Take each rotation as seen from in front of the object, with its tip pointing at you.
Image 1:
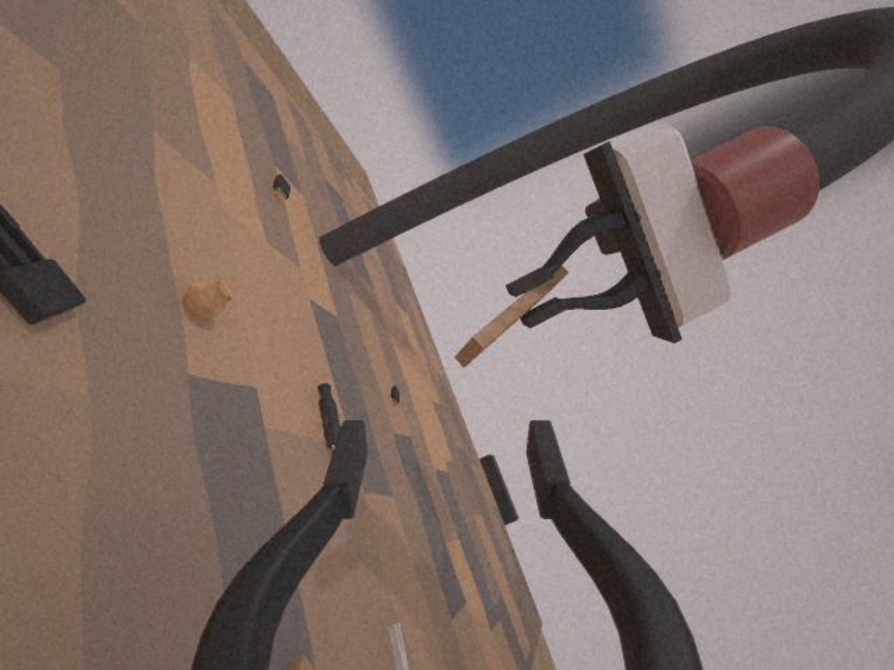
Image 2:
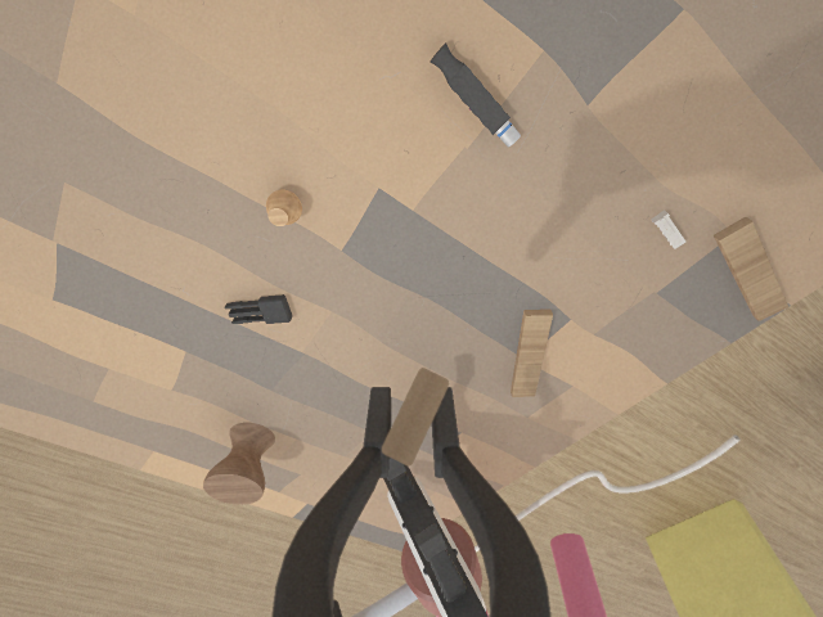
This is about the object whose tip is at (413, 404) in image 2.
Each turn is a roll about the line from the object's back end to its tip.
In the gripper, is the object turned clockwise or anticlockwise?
anticlockwise
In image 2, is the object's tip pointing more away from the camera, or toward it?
away
